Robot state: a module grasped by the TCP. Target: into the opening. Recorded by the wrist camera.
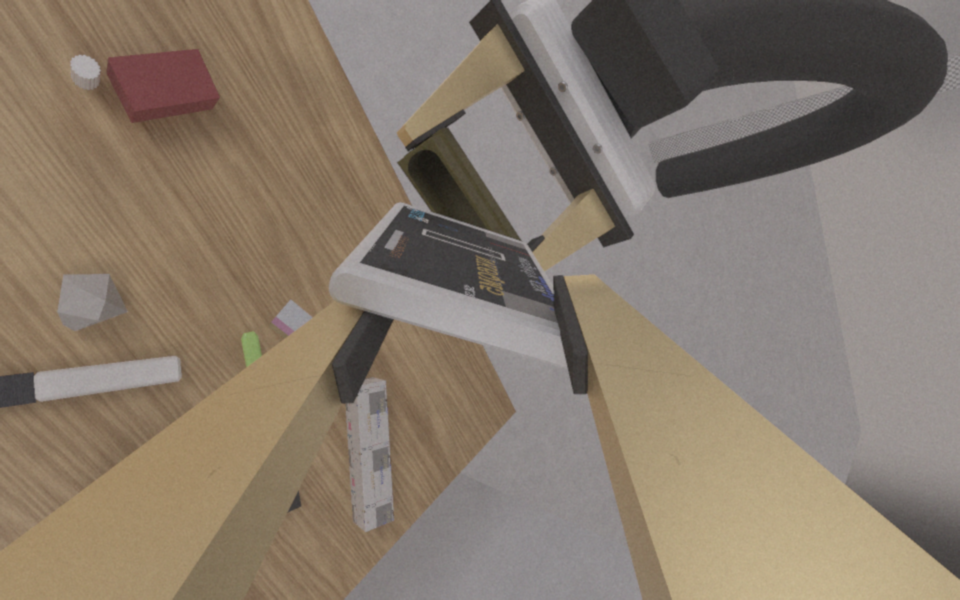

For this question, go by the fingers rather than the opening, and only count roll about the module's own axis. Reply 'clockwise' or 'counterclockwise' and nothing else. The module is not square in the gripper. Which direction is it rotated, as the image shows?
clockwise
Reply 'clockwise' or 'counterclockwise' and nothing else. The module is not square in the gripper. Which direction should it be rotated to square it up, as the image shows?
counterclockwise
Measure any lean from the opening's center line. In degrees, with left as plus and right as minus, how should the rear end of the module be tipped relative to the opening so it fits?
+7°
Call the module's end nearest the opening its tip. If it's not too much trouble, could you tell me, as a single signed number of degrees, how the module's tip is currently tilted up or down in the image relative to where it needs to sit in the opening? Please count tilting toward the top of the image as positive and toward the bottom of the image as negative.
-3°
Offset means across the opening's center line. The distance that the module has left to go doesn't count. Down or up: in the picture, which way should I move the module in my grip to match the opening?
up
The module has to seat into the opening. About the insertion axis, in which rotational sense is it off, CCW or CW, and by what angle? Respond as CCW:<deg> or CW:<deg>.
CCW:38
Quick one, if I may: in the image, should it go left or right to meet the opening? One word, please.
left
